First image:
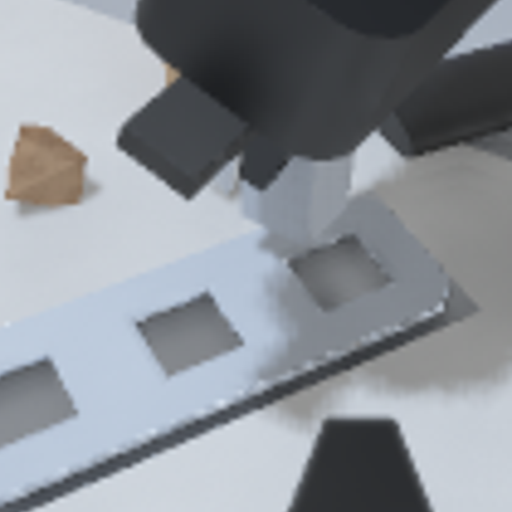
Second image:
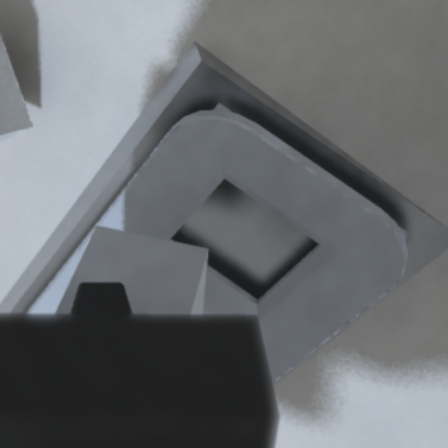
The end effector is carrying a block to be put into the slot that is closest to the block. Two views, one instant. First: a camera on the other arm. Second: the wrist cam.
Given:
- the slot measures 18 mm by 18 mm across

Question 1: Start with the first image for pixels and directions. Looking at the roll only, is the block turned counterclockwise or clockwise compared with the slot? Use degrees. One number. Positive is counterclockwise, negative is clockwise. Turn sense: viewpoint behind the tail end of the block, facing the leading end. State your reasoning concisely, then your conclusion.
Across its leading end, its midline runs from [264, 197] to [325, 227]
Matched to the slot, that would run from [277, 189] to [312, 235]
So it's rolled about 28° counterclockwise
=> 28
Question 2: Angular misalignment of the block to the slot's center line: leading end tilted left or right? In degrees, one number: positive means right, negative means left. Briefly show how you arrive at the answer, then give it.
Leading end at [294, 212]
10 mm back along its center line: [297, 177]
If it were straight, that would be at [294, 177]
The difference has a component of 3.6 px right
At about 4.7 px/mm, that's 3.6 / 4.7 = 0.8 mm
Its tail end leans asin(0.8 / 10) = 5° that way, so its leading end points left
=> -5
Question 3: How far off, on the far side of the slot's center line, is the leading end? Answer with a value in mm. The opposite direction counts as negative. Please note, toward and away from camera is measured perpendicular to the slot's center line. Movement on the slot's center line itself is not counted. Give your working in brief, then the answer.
The first image: leading end at [294, 212], slot at [339, 267]
The second image: leading end at [150, 278], slot at [239, 248]
Let g be the gap along the axis, d the offset away from the first image's camera, and s the offset to the right in the first image
s ≈ -9.8 mm
In the first image it looks 12.0 mm out along the axis: 0.7 g + 0.71 d + 0.02 s = 12.0
In the second image it looks 9.0 mm out along the axis: 0.68 g - 0.56 d - 0.48 s = 9.0
Solving: g = 11.3 mm, d = 6.0 mm
=> 6.0
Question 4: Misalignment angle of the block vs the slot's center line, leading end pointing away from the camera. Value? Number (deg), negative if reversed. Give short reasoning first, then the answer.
If it were straight, the block would be seen about 47° from end-on
It's seen about 47° from end-on
Its tail end leans 47 - 47 = 0°
=> 0
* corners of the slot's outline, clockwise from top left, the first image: [284, 256], [353, 229], [395, 278], [324, 308]
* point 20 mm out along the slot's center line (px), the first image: [340, 201]
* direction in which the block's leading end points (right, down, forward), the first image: [-0.09, 0.72, 0.69]
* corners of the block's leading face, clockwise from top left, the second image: [100, 226], [205, 248], [198, 329], [99, 306]
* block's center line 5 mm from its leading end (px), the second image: [142, 301]
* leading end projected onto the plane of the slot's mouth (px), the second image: [170, 231]
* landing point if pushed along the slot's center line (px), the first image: [295, 248]
